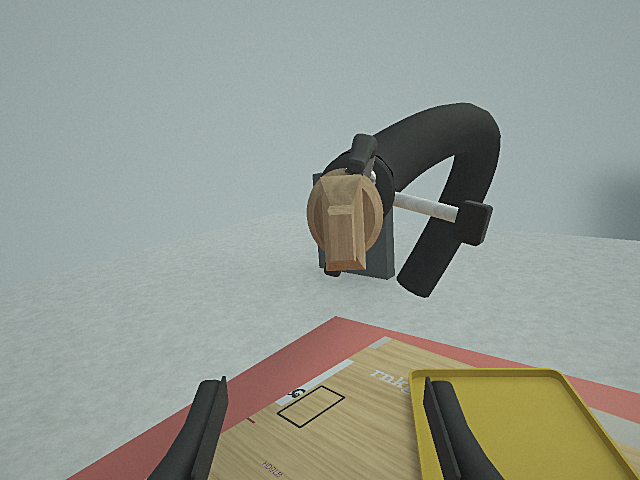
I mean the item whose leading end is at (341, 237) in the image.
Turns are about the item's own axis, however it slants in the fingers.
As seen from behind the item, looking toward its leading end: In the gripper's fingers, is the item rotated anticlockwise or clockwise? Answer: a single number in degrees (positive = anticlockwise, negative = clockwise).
-15.6
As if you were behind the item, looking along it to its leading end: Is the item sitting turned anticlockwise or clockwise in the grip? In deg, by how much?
15.6° clockwise
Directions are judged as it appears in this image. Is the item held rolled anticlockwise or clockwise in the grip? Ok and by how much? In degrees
15.6° anticlockwise
